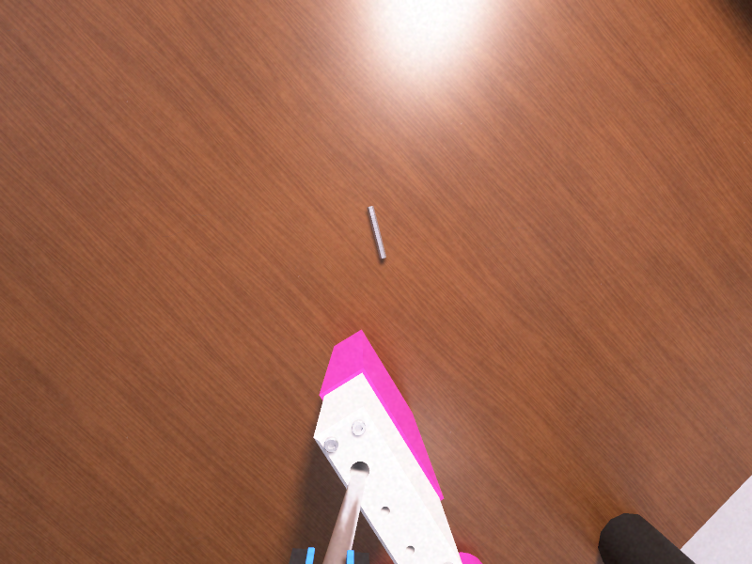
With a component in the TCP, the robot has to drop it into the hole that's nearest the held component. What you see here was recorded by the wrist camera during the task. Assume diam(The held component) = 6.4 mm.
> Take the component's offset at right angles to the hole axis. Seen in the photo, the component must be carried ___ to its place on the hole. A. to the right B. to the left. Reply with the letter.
A
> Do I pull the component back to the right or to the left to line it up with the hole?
right
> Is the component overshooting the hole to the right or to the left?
left
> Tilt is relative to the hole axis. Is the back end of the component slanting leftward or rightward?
It slants leftward.
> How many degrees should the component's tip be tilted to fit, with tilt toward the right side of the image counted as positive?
-7°
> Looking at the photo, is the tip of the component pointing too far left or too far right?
It's pointing too far right.
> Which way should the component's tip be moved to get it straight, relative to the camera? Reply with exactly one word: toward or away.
toward
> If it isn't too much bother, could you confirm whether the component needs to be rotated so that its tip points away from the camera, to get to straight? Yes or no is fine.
No
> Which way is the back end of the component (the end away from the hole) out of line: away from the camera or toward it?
Toward it
